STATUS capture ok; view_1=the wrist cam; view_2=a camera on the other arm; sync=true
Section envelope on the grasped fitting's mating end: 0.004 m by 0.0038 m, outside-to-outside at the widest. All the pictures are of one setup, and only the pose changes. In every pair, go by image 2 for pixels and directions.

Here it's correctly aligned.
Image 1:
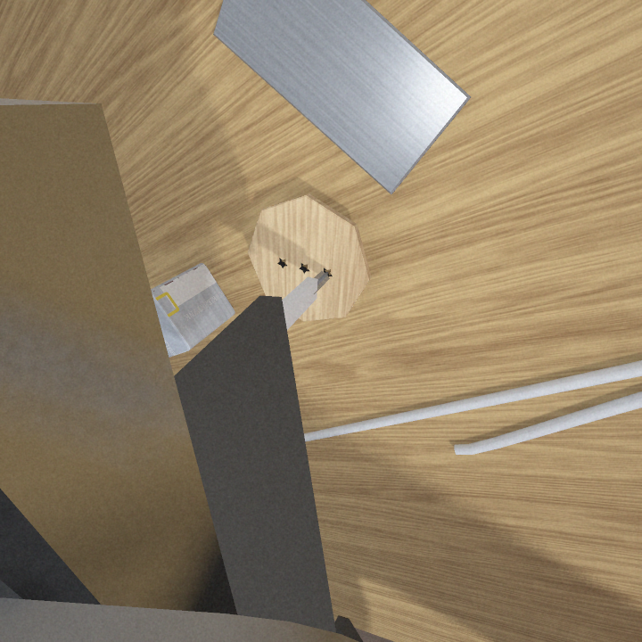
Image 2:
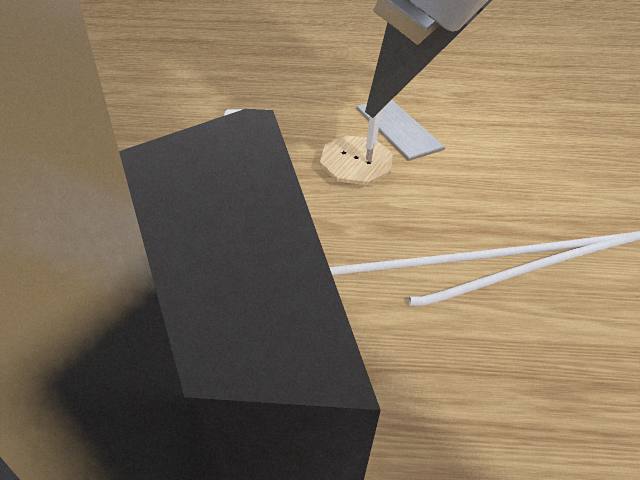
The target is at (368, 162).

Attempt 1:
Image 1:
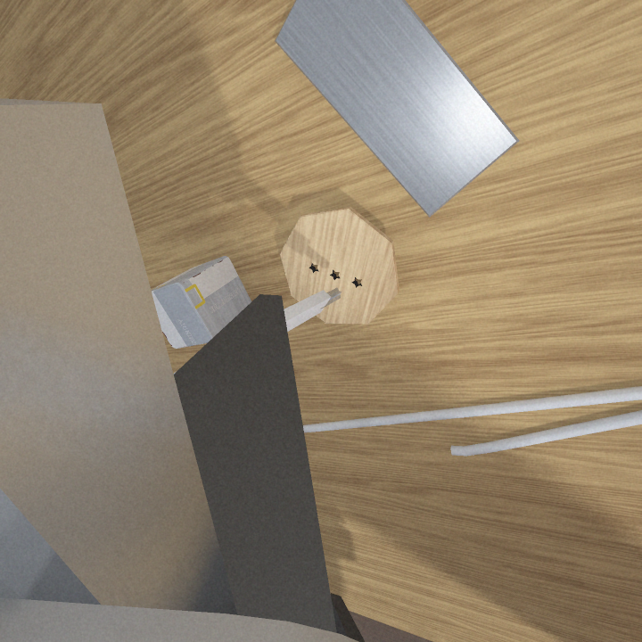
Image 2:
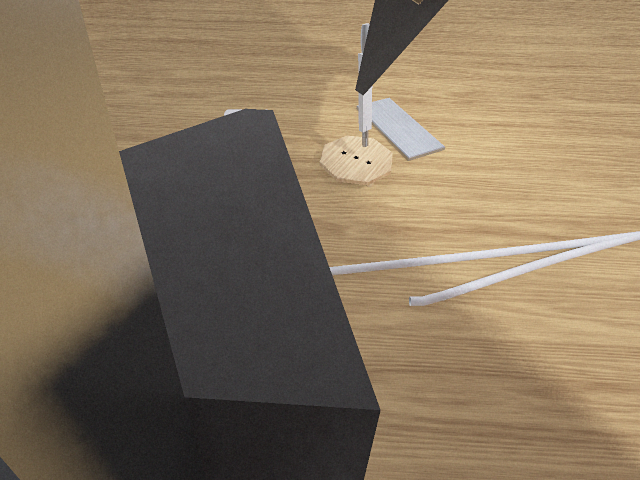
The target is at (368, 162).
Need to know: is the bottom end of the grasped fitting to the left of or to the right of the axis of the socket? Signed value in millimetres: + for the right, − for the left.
-4

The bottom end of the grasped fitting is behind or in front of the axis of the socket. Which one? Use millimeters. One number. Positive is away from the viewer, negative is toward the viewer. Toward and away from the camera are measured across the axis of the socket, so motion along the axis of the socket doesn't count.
1

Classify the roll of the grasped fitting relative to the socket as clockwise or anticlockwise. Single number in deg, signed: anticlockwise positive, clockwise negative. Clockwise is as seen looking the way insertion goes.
-18.8

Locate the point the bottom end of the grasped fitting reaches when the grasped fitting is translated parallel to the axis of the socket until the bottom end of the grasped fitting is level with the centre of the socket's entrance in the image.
(363, 160)

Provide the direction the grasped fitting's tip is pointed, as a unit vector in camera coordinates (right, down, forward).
[0.08, 0.78, 0.62]

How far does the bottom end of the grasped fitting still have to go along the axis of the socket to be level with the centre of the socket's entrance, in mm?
11 mm

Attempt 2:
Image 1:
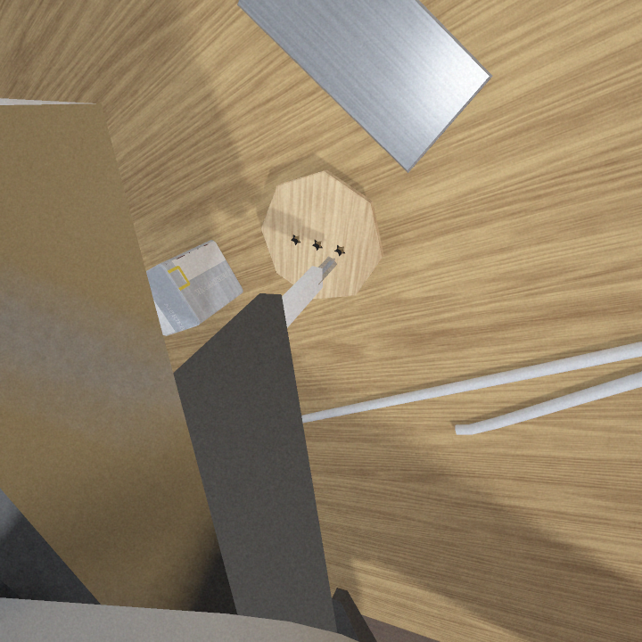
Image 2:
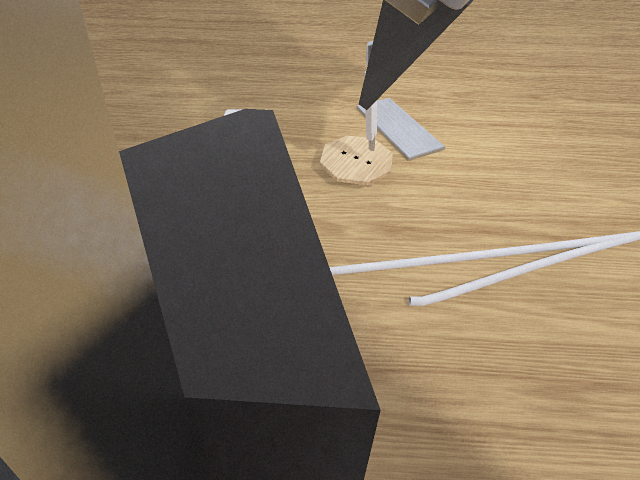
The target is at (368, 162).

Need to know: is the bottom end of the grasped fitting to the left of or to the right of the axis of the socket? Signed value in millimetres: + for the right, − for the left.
1

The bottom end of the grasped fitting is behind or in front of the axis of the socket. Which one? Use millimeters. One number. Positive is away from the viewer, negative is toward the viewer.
0

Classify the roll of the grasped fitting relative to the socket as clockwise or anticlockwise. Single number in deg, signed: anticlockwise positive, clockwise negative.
2.2

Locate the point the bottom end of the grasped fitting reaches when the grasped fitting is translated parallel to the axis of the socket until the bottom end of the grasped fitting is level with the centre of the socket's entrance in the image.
(370, 163)

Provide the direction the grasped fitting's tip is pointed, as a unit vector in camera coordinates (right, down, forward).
[0.13, 0.56, 0.82]

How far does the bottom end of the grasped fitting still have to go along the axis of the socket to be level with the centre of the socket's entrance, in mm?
10 mm

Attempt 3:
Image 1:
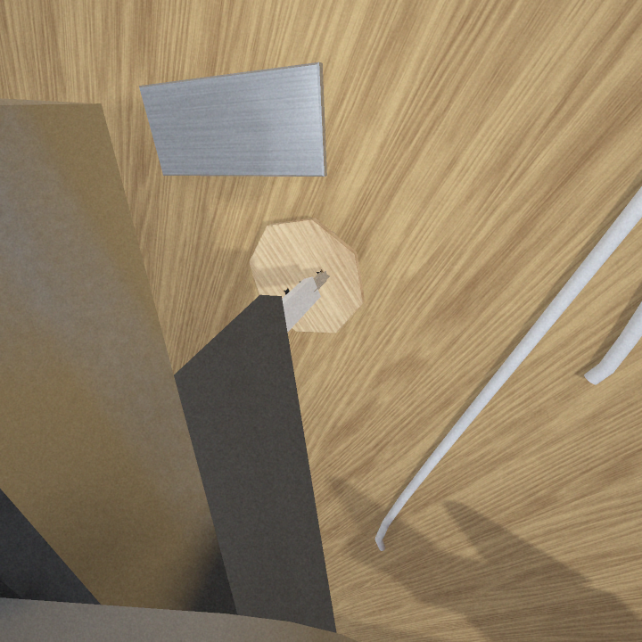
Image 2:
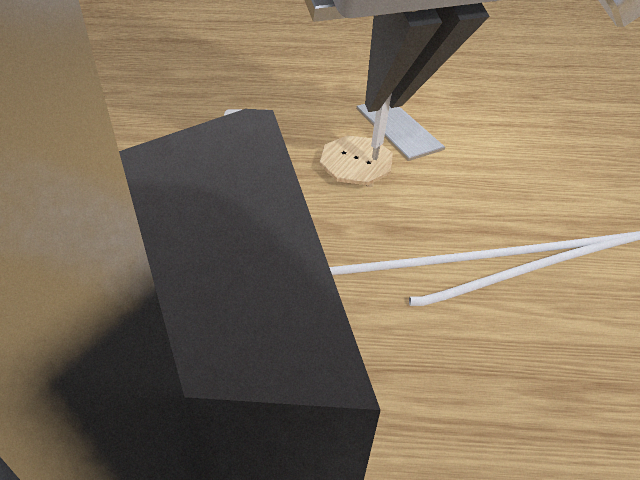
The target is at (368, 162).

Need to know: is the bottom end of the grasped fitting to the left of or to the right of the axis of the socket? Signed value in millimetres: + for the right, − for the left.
4

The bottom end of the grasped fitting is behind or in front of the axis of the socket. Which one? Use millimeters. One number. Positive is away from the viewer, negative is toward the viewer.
-1

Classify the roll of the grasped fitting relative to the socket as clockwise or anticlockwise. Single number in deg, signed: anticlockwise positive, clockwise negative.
-11.9

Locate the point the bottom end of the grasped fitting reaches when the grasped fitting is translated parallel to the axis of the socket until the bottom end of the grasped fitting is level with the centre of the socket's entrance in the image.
(373, 164)

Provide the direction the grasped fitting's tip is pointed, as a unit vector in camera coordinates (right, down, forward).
[-0.01, 0.65, 0.76]

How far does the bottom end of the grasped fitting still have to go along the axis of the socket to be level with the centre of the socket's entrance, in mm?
5 mm
